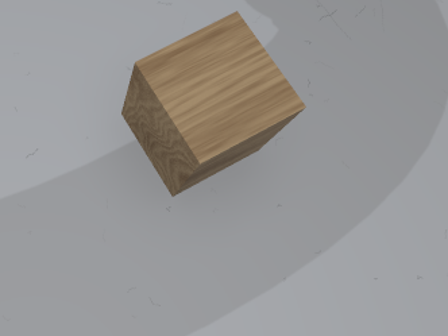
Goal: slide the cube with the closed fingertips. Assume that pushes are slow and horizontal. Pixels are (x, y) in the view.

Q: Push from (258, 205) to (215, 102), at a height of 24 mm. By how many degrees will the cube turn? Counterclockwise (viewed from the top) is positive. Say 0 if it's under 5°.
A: 28
